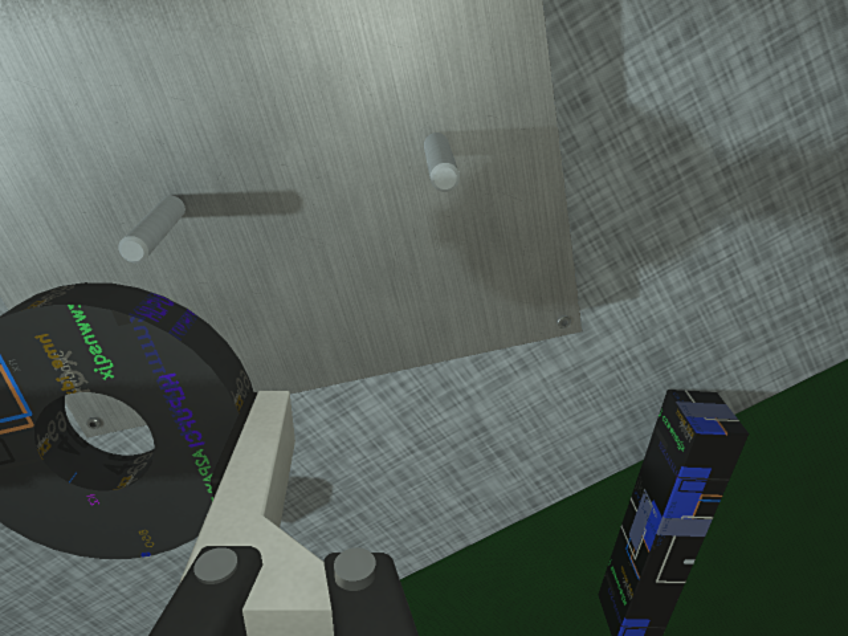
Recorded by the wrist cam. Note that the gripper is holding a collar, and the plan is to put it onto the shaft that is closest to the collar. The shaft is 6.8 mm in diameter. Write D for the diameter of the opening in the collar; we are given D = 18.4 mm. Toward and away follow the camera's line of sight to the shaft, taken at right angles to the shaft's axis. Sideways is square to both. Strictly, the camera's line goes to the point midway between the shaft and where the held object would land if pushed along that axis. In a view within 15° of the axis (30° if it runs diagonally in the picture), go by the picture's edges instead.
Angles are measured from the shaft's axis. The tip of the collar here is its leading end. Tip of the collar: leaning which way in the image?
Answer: Right
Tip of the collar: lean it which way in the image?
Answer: Left
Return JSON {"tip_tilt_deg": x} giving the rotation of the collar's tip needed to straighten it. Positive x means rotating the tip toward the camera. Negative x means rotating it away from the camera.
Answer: {"tip_tilt_deg": 5}
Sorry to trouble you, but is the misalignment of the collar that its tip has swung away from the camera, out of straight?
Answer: Yes
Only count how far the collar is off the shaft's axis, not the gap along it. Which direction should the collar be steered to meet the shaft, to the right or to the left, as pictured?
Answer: It should be steered to the left.
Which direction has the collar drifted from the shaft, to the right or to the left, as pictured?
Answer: It has drifted to the right.
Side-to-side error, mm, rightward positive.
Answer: 16.1 mm
